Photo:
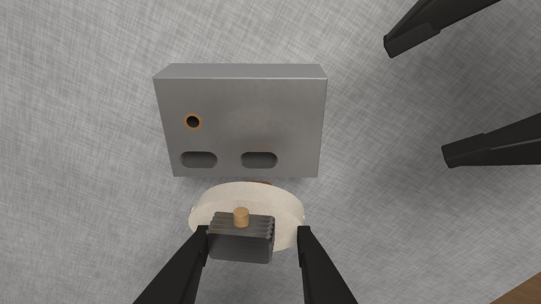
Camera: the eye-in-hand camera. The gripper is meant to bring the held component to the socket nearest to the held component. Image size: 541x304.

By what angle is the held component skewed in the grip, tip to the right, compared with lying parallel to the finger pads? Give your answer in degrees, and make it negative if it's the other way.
6

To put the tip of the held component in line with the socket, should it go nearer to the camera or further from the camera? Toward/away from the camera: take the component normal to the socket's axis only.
nearer

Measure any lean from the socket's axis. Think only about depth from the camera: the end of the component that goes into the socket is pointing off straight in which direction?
Away from the camera

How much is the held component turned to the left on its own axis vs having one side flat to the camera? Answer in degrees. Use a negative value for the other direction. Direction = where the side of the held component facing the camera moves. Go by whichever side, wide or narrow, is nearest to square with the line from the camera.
15

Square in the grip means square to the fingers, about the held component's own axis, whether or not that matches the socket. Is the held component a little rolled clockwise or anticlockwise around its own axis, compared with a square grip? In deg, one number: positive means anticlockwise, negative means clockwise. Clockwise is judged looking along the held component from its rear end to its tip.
0

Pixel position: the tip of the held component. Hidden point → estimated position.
(257,187)

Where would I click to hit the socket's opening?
(258,160)

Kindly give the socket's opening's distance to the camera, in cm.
16.3 cm

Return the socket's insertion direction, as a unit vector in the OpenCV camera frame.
[0.01, -0.50, 0.87]

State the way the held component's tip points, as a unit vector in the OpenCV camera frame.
[0.11, -0.41, 0.91]

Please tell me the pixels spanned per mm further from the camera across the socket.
1.4

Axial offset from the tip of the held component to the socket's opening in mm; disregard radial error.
14.5 mm

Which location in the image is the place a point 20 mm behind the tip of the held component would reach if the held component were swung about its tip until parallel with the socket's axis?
(255,211)

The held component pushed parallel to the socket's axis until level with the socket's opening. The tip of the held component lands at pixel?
(258,172)
